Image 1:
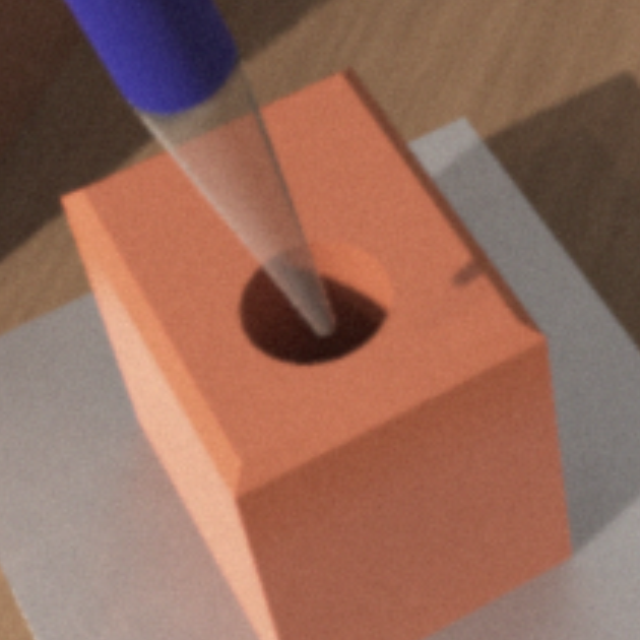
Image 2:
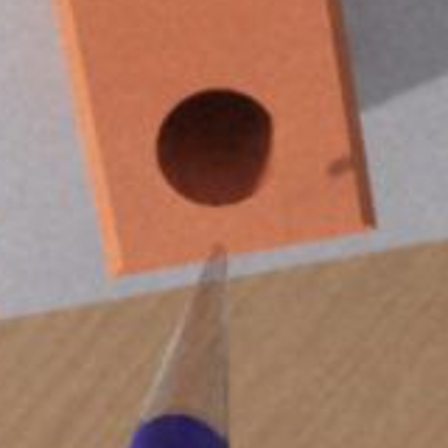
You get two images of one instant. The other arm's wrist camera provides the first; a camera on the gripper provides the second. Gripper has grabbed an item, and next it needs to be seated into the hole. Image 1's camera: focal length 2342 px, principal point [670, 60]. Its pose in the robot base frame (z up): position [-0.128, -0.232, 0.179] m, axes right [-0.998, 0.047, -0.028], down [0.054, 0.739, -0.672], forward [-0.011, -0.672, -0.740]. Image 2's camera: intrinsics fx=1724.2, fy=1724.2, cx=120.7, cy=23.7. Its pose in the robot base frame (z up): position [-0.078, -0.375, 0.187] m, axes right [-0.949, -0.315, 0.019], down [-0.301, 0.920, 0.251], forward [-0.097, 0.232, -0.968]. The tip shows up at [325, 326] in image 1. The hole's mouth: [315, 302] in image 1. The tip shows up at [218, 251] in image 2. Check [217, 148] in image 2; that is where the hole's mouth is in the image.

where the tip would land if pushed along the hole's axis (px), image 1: [338, 379]
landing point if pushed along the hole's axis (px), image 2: [213, 224]
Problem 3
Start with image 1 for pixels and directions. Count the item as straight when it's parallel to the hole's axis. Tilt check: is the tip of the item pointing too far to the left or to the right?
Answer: right
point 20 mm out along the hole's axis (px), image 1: [272, 119]
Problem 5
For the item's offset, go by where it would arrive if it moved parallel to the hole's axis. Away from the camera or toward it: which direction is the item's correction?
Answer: Away from the camera.
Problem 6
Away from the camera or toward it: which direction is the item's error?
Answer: Toward the camera.
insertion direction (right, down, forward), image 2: [-0.02, -0.25, 0.97]
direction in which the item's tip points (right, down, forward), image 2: [0.14, -0.32, 0.94]
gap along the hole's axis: 6.3 mm
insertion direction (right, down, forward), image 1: [0.03, 0.67, 0.74]
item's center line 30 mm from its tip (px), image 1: [185, 77]
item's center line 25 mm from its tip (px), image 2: [188, 407]
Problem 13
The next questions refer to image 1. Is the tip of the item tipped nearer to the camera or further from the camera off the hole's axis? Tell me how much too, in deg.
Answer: further, 5.2°
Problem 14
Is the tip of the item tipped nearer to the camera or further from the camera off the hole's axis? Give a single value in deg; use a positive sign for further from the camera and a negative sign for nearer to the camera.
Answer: 5.2
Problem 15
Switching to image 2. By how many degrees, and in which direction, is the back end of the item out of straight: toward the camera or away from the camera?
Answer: 2.4°, away from the camera
